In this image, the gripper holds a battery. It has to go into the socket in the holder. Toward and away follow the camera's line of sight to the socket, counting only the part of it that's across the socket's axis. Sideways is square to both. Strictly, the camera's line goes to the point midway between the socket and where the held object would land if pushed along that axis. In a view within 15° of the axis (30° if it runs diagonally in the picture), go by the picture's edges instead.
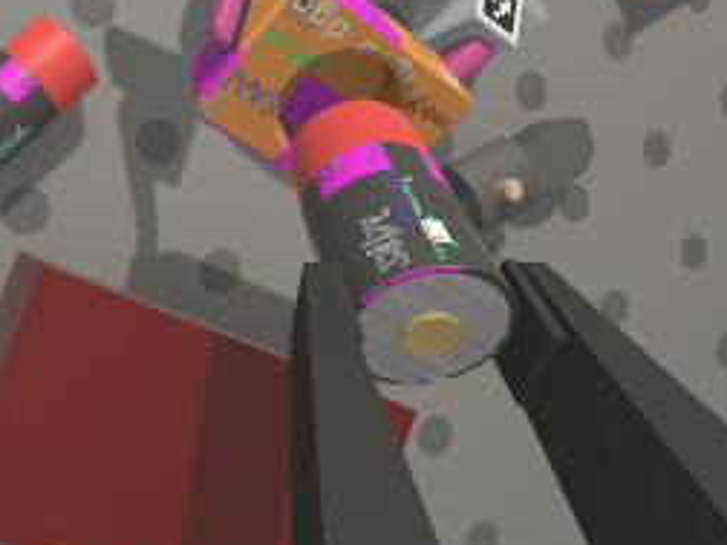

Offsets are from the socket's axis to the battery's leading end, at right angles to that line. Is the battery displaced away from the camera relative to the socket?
No

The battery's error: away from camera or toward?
Toward the camera.

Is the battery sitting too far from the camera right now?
No

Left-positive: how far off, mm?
2 mm

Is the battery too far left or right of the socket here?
left

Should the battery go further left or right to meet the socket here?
right
